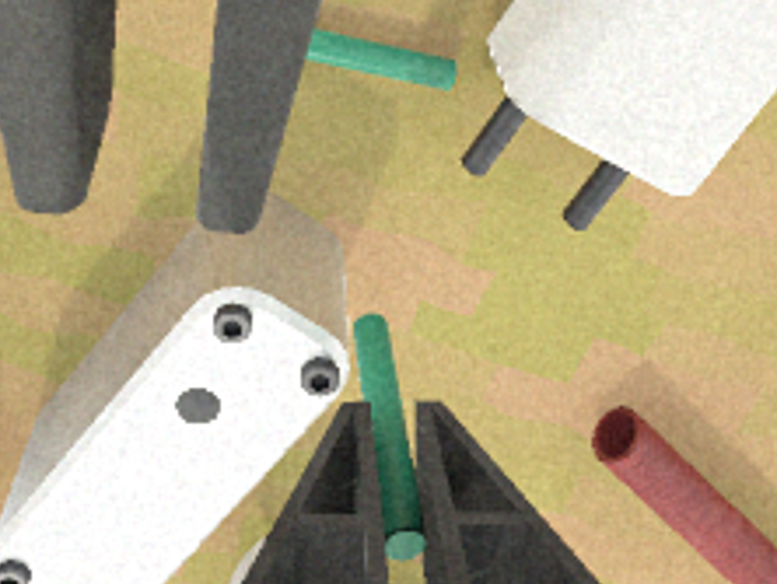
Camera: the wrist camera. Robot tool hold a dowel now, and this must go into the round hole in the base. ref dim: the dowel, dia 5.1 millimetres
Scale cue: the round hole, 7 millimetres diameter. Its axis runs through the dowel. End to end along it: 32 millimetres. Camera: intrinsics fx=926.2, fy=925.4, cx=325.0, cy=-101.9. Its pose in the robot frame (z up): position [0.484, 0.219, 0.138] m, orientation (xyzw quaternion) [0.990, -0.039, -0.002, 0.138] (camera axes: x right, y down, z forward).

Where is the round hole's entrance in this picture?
[198, 406]
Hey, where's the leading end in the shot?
[370, 325]
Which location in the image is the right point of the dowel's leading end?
[387, 325]
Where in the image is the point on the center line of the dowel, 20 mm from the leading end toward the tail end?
[389, 450]
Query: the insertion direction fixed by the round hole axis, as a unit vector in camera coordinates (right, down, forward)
[-0.01, -0.27, 0.96]
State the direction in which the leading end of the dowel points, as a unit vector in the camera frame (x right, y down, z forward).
[-0.07, -0.33, 0.94]
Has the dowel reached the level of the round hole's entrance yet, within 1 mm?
Yes
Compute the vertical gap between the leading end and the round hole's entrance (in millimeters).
0.8
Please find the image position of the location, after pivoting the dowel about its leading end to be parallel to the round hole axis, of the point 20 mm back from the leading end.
[379, 442]
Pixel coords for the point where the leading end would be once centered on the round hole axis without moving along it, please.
[197, 411]
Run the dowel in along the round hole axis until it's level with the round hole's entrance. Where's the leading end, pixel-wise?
[369, 321]
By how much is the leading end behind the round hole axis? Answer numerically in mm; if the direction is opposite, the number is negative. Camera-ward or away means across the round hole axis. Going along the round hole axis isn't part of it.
-16.2
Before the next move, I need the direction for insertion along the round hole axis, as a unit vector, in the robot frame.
[0.00, 0.00, -1.00]
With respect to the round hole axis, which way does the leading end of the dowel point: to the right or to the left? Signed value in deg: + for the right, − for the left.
-4
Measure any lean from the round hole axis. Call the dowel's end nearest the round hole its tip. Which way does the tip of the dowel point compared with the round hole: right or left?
Left
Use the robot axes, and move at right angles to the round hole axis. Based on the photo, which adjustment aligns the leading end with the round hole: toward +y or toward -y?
-y
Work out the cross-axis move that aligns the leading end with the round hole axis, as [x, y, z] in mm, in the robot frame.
[-26.3, -12.9, 0.0]
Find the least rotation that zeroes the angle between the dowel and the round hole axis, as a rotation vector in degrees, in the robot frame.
[-4, -4, 0]
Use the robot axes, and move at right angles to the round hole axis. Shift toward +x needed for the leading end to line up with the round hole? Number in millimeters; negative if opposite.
-26.3
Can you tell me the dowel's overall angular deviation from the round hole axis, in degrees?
5
